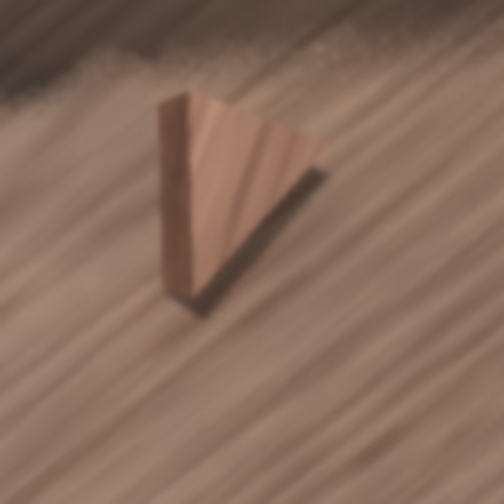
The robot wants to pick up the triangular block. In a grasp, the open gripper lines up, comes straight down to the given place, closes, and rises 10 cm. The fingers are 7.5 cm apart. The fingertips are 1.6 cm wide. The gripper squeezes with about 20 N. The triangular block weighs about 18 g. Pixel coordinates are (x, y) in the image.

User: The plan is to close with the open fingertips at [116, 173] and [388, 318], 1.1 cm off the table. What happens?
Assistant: It's held firmly, and lifts cleanly.
